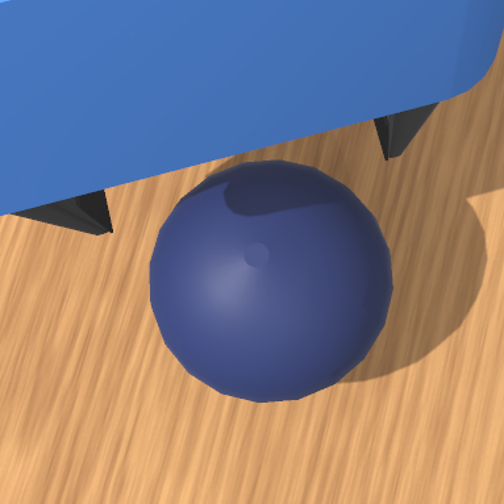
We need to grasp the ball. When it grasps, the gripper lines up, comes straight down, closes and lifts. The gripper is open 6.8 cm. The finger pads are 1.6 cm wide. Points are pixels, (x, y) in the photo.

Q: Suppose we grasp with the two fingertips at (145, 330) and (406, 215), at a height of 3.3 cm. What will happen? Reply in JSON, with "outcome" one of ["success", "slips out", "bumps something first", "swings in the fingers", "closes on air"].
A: {"outcome": "success"}
